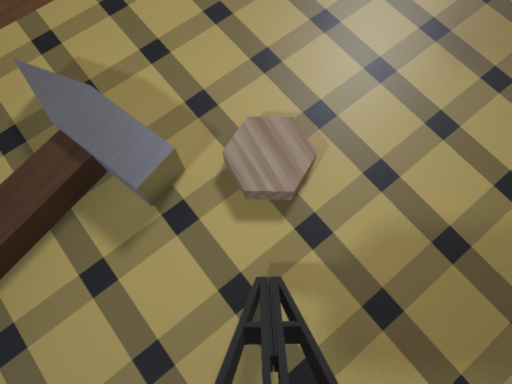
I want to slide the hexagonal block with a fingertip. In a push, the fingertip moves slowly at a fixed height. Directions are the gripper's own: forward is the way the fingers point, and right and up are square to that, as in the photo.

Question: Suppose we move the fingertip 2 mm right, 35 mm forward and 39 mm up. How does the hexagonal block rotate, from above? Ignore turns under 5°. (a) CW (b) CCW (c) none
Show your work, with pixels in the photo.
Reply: The push goes from (268, 283) to (270, 175).
In the photo, it goes mostly up.
The center of mass is at (269, 157).
The push's line passes through the center of mass.
Pushing up, through the center of mass, slides it with almost no turn.
Answer: c
